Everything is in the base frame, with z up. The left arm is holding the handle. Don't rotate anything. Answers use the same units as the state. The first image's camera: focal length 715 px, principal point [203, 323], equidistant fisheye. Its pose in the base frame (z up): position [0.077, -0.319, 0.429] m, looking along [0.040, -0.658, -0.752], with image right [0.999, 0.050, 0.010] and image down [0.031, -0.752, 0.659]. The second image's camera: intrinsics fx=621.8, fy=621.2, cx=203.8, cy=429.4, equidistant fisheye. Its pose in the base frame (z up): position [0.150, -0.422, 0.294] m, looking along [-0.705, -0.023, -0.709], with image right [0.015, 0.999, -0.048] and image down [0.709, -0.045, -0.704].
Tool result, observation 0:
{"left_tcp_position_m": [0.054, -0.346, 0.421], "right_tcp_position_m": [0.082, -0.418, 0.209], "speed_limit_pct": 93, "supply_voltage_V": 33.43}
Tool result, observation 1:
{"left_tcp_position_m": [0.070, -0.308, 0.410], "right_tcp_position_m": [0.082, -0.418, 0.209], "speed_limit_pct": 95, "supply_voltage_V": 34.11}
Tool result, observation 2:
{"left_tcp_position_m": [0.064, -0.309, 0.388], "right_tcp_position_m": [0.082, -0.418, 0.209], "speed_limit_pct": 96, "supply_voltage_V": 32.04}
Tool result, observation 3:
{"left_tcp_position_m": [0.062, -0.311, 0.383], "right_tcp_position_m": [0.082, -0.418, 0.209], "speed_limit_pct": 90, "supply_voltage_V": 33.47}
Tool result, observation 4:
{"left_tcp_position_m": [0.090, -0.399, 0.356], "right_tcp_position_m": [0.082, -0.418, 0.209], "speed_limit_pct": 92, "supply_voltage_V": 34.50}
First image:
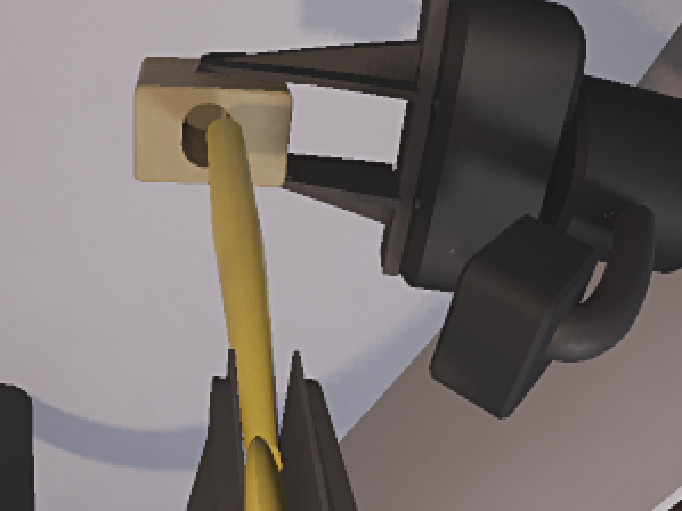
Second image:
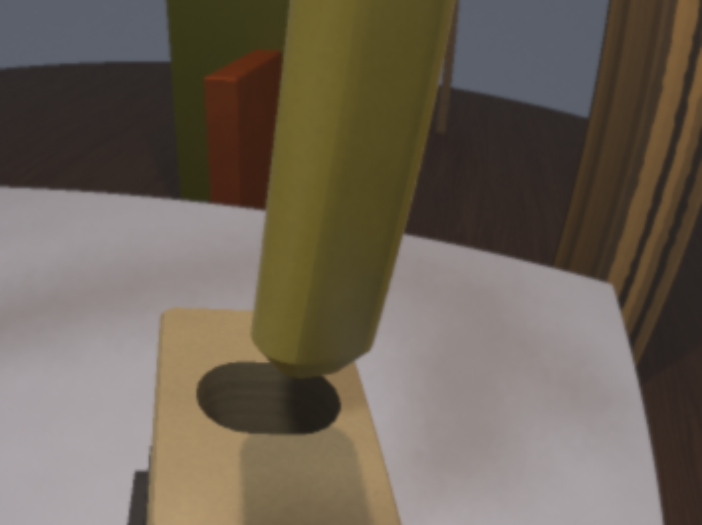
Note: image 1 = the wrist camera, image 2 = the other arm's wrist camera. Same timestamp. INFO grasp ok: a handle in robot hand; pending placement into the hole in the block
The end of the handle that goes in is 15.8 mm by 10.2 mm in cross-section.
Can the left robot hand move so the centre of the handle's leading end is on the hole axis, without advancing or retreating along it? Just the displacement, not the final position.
[-0.005, -0.003, 0.000]
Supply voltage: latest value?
34.50 V
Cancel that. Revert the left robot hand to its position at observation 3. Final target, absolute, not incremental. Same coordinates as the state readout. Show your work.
Now at [0.090, -0.399, 0.356]
Move by [-0.028, 0.088, 0.027]
x: 0.090 - 0.028 = 0.062
y: -0.399 + 0.088 = -0.311
z: 0.356 + 0.027 = 0.383
Answer: [0.062, -0.311, 0.383]
